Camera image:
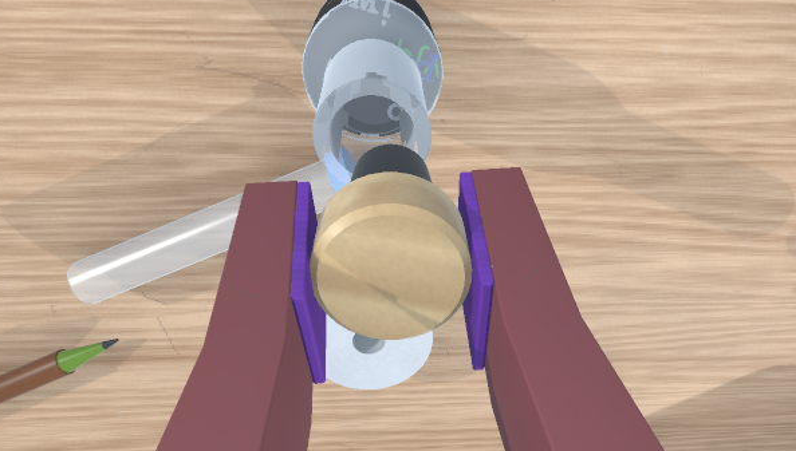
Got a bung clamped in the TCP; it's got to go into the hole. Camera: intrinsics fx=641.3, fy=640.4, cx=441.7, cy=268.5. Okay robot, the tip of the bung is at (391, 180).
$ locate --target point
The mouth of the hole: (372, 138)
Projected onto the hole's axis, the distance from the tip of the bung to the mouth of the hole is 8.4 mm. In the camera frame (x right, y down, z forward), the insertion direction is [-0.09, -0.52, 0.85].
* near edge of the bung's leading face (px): (390, 144)
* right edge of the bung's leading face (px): (429, 180)
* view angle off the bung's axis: 24°
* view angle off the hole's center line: 20°
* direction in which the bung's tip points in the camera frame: [-0.07, -0.53, 0.84]
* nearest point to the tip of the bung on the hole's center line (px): (372, 156)
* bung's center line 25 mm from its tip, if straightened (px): (395, 258)
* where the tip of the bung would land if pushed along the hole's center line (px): (390, 160)
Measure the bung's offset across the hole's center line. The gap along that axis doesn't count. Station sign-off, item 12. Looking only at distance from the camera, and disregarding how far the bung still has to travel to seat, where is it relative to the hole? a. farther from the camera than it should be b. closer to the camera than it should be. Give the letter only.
a
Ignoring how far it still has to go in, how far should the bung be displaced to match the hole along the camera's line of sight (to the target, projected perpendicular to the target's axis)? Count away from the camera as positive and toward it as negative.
-4.1 mm
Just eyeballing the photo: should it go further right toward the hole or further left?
It should go further left.
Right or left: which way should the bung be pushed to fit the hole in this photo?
It should be pushed to the left.
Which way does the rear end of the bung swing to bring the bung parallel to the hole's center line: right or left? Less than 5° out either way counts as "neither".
neither
